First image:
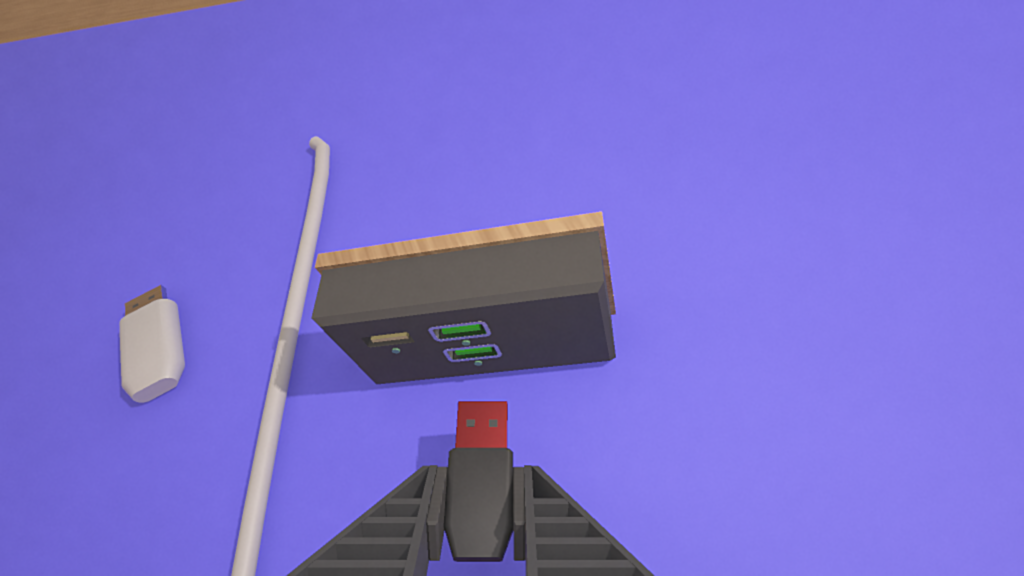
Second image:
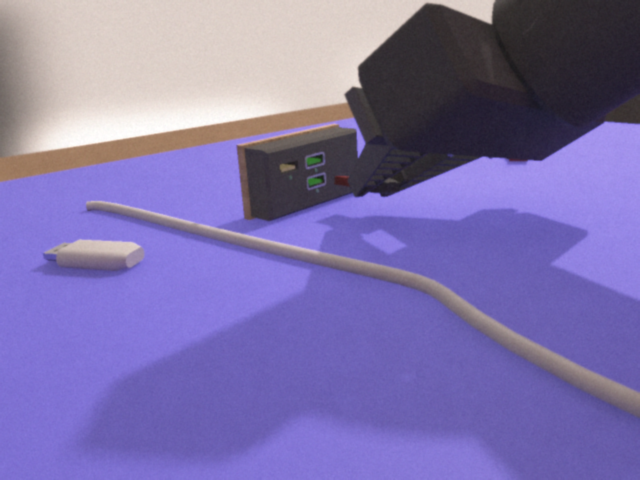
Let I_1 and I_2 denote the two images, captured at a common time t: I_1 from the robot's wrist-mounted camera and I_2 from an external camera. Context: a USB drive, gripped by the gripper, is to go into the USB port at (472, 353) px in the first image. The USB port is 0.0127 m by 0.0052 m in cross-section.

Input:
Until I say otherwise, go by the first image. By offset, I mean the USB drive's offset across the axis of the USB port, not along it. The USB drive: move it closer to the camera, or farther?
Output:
Farther

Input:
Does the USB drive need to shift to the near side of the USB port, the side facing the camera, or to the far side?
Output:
far

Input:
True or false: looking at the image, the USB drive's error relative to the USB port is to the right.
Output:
True

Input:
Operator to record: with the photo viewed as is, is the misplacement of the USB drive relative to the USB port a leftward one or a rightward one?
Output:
Rightward

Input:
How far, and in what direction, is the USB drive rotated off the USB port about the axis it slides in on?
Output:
13 degrees clockwise

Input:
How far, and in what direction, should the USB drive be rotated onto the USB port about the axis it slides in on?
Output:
13 degrees counterclockwise
